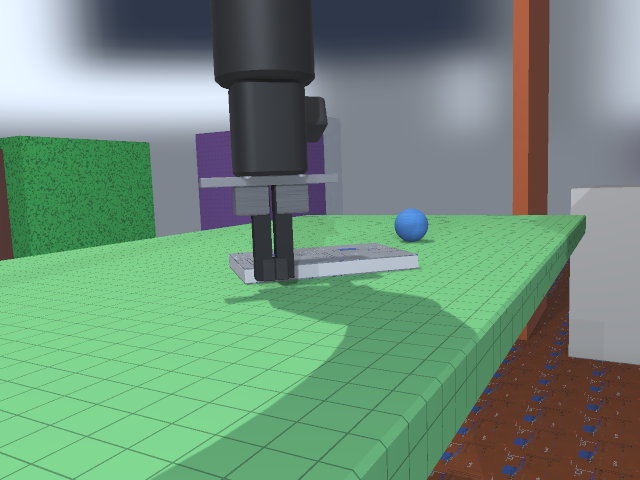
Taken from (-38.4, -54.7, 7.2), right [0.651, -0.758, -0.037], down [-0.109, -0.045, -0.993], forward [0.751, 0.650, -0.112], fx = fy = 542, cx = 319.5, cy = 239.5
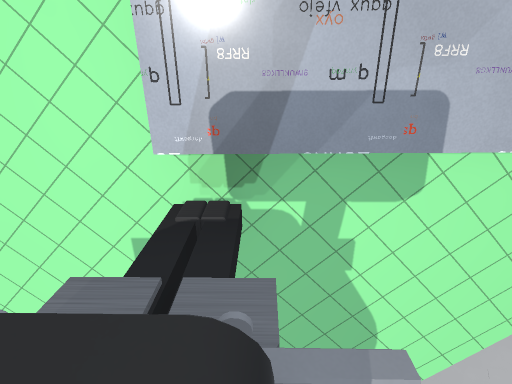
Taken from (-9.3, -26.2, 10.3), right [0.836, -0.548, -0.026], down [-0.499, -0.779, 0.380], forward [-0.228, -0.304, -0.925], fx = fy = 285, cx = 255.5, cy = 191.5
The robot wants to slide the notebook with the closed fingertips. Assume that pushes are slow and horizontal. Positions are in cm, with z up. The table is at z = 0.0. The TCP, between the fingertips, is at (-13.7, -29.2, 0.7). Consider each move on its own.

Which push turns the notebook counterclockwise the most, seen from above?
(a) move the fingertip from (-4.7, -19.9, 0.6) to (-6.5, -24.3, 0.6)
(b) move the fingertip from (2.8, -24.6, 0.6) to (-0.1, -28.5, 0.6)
(a)

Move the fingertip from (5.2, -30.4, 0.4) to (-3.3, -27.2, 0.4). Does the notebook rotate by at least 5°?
No

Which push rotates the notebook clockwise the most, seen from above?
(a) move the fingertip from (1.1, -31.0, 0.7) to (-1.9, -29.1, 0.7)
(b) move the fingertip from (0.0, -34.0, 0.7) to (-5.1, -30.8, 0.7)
(b)

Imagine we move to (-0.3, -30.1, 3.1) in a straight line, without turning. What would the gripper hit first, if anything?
Nothing

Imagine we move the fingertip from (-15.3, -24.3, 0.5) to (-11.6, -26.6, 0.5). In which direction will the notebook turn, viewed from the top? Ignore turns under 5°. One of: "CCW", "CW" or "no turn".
CCW

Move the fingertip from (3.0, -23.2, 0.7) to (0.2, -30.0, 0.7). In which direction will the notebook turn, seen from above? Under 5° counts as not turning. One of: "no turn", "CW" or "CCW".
CW

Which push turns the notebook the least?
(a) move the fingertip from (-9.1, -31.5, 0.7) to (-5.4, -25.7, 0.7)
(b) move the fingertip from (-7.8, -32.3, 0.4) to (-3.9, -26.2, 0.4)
(a)

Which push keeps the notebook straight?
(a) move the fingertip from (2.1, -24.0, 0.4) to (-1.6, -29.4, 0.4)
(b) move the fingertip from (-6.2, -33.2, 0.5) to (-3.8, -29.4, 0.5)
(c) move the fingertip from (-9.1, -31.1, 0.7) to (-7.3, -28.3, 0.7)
(c)

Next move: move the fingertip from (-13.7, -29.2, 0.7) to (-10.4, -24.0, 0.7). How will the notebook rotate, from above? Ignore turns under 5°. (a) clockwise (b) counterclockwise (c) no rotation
a

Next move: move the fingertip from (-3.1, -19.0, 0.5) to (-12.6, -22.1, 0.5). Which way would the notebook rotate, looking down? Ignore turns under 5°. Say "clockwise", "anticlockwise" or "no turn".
anticlockwise

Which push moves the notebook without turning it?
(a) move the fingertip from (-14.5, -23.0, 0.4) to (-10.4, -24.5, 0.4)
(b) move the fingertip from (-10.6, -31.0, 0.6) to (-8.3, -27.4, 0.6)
(a)

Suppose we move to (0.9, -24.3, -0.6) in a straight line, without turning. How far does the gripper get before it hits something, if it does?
About 2.5 cm
